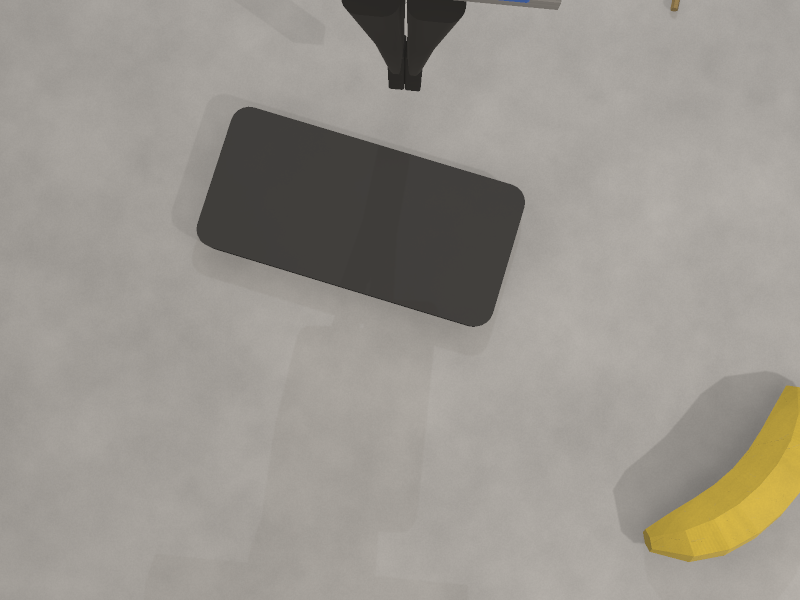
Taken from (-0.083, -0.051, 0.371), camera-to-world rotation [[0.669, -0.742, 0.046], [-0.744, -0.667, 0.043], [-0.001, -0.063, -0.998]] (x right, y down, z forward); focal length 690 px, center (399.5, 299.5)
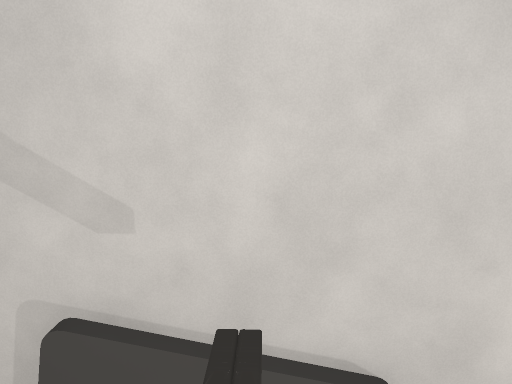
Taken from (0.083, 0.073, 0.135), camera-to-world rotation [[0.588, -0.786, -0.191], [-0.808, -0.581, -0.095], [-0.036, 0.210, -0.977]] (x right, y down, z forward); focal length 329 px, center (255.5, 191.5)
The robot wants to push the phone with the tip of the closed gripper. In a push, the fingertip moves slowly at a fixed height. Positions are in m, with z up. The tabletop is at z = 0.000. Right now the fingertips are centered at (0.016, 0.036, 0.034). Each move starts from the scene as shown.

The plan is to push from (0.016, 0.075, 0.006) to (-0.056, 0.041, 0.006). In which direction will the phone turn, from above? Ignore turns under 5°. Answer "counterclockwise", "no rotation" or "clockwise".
counterclockwise

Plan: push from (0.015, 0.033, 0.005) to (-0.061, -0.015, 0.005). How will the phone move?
It slides, and turns clockwise by about 25° (seen from above).

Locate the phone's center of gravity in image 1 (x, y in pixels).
(361, 217)

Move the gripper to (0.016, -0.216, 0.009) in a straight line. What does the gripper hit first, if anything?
The banana

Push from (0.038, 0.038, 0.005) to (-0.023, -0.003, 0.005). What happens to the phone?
It slides, and turns clockwise by about 15° (seen from above).

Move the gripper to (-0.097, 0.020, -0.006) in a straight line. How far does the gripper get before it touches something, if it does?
About 0.075 m
